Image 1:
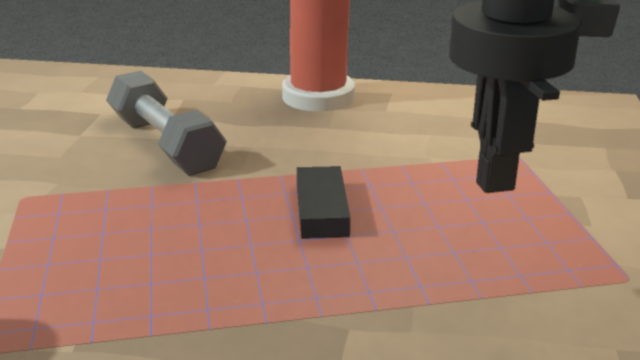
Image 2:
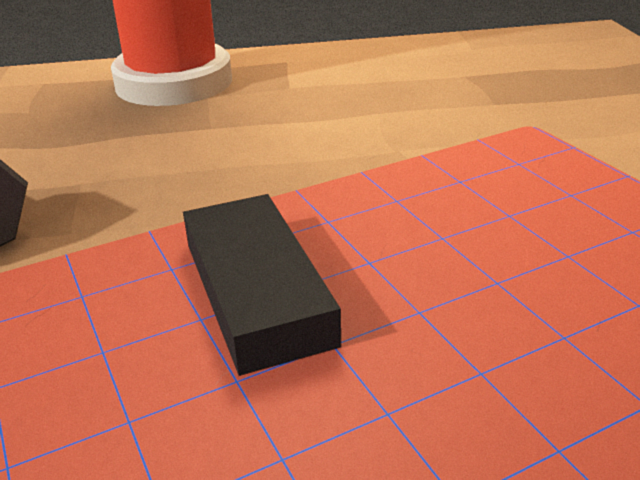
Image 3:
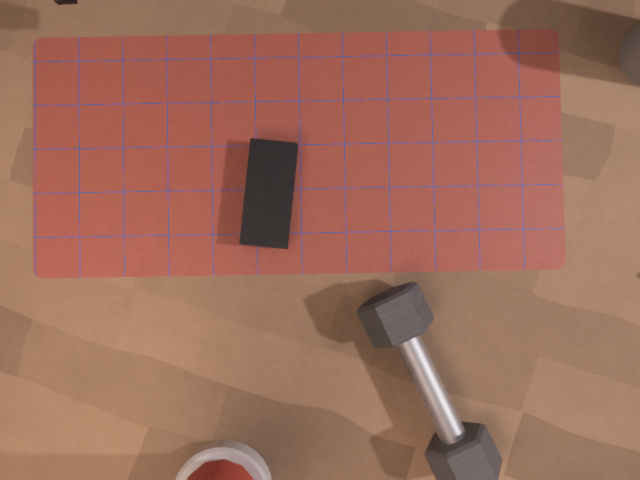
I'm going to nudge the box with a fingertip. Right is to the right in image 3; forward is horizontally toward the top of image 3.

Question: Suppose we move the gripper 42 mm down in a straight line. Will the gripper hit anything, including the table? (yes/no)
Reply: no
